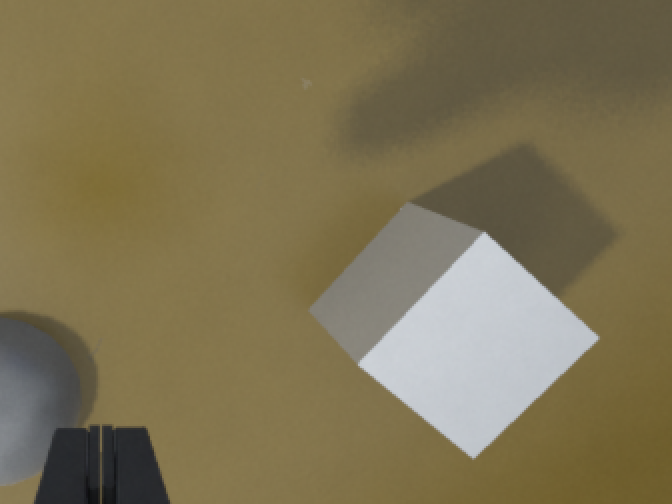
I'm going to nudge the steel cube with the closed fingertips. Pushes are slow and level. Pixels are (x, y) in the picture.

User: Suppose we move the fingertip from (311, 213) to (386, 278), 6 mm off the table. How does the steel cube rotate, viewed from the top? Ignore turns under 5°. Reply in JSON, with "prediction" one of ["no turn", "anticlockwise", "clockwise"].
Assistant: {"prediction": "no turn"}
